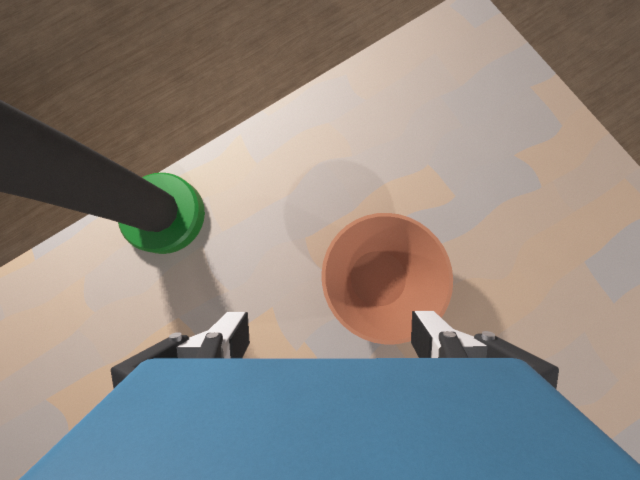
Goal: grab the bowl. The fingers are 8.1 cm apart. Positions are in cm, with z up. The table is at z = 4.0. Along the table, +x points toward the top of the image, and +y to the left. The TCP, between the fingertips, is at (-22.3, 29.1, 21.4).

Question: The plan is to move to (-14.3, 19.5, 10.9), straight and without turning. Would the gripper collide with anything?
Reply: No

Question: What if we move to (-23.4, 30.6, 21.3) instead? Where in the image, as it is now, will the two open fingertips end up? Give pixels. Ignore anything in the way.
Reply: (219, 349) and (382, 349)

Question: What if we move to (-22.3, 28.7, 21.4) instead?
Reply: (257, 327) and (420, 326)

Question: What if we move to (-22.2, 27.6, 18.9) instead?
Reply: (285, 320) and (425, 319)

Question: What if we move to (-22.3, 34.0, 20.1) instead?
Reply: (167, 324) and (313, 323)

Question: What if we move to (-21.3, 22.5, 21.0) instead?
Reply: (378, 306) and (538, 305)

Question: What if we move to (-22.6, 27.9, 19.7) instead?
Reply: (278, 328) and (425, 327)

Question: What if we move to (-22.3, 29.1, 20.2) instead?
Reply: (255, 324) and (405, 324)

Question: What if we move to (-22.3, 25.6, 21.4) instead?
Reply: (318, 327) and (483, 326)
